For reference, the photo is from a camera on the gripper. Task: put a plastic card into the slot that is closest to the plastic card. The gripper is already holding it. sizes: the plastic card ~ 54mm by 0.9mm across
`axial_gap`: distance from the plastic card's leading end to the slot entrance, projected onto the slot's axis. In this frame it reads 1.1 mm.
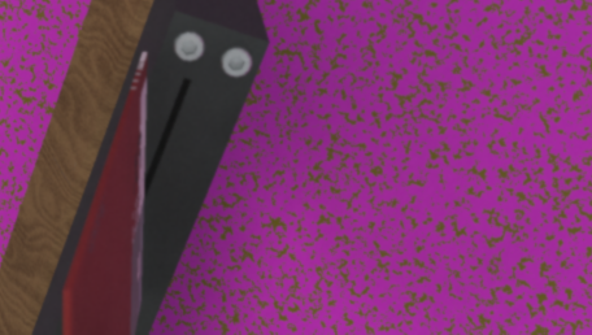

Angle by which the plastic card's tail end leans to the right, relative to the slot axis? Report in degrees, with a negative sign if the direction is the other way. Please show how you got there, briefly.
Tip at (142, 180)
50 mm back along its center line: (108, 322)
If it were straight, that would be at (135, 334)
The difference has a component of 27.6 px to the left
At about 6.62 px/mm, that's 27.6 / 6.62 = 4.2 mm
Its tail end leans asin(4.2 / 50) = 5° that way, so its tip points to the right
=> -5
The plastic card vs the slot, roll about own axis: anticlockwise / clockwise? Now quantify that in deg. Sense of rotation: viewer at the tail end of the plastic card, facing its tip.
Anticlockwise, 18°
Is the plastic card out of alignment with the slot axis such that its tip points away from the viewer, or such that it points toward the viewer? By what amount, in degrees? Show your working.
If it were straight, the plastic card would be seen about 27° from end-on
It's seen about 26° from end-on
Its tail end leans 27 - 26 = 1° toward the viewer, so its tip points away from the viewer
=> Away, 1°
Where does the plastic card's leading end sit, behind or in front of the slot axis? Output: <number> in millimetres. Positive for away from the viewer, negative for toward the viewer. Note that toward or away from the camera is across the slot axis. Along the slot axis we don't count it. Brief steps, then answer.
Tip at (142, 180), slot at (141, 198)
Gap along the axis ≈ 1.1 mm
Pushed straight in, it lands at (142, 178)
Its miss has a component of 19.7 px toward the viewer
Scale that way ≈ 4.46 px/mm
Offset = 19.7 / 4.46 = 4.4 mm
=> -4.4
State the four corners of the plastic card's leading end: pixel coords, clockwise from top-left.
(142, 58), (147, 58), (141, 294), (137, 294)
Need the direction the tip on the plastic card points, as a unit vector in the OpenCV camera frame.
[0.16, -0.28, 0.95]
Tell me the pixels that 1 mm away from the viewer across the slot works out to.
4.4
